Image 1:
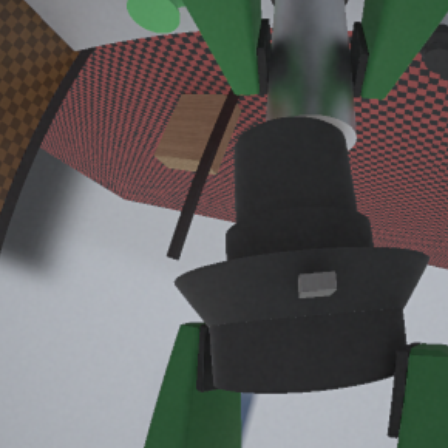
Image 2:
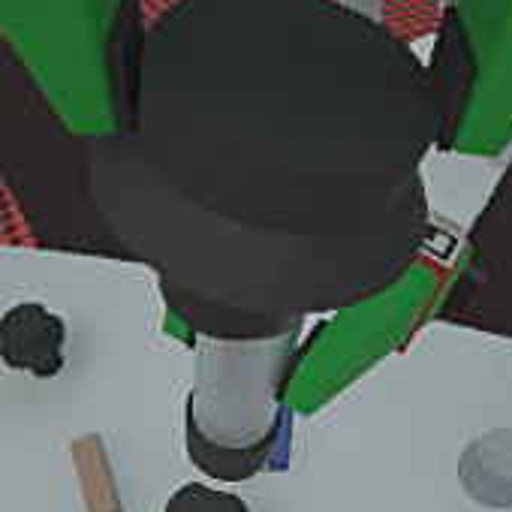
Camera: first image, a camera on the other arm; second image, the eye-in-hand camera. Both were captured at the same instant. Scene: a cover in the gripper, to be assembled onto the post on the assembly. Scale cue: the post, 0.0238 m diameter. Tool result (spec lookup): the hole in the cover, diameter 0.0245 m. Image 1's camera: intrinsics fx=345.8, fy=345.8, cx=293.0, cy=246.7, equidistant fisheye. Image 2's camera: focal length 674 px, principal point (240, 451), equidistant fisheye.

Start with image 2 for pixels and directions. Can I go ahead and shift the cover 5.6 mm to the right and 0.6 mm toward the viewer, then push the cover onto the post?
No. Tilt the cover's back end 7° to the left, pivoting on its leading end. Then make that move, and push it straight on.
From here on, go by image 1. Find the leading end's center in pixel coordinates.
(290, 148)
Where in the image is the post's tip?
(310, 139)
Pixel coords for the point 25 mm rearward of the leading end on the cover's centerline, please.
(298, 240)
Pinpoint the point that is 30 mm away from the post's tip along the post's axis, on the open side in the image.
(310, 254)
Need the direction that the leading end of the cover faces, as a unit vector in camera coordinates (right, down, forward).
[-0.09, -0.96, 0.25]
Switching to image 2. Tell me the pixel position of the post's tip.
(254, 290)
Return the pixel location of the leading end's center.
(228, 279)
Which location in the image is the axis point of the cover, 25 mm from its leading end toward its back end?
(253, 202)
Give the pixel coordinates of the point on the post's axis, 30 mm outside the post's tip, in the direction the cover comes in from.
(270, 194)
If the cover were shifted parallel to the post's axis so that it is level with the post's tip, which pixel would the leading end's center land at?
(227, 284)
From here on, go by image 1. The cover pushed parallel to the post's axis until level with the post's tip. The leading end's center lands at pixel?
(290, 142)
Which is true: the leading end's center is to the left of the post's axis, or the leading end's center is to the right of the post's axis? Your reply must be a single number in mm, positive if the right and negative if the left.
-5.3
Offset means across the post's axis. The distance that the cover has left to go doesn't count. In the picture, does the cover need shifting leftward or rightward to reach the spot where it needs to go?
It needs shifting rightward.
